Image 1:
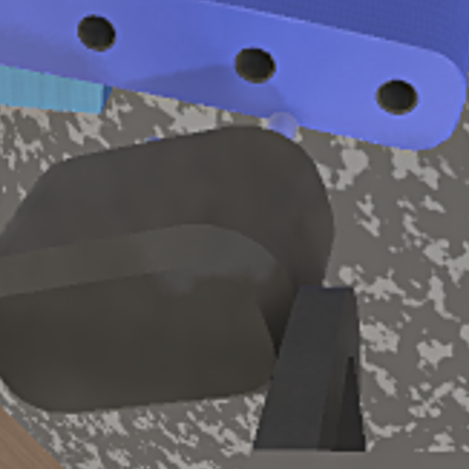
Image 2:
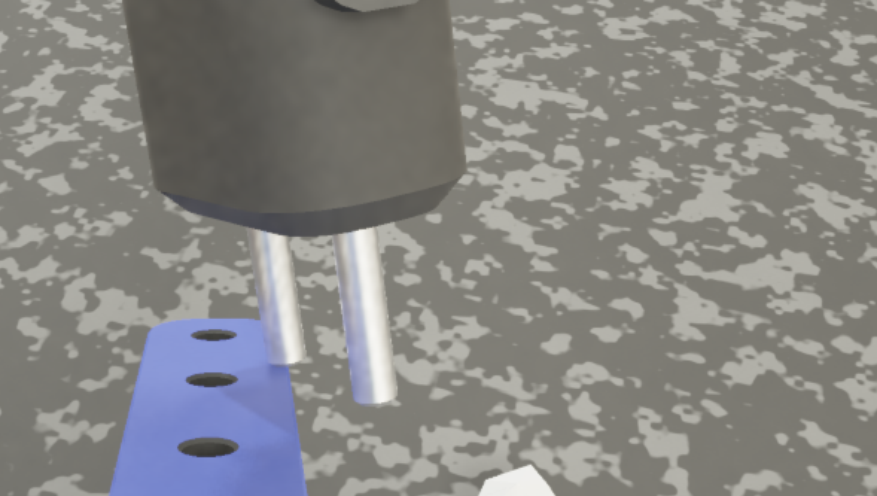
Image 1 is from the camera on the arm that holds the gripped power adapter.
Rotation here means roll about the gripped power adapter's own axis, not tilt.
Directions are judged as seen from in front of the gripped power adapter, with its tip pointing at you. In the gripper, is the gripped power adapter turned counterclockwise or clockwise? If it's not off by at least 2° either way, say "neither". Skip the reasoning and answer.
Clockwise
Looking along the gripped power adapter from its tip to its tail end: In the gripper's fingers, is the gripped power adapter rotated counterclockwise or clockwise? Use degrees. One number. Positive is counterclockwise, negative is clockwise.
-9
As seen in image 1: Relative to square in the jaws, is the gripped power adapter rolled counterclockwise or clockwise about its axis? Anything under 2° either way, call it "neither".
Counterclockwise
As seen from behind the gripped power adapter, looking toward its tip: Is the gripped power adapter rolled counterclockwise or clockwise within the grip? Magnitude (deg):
Counterclockwise, 9°
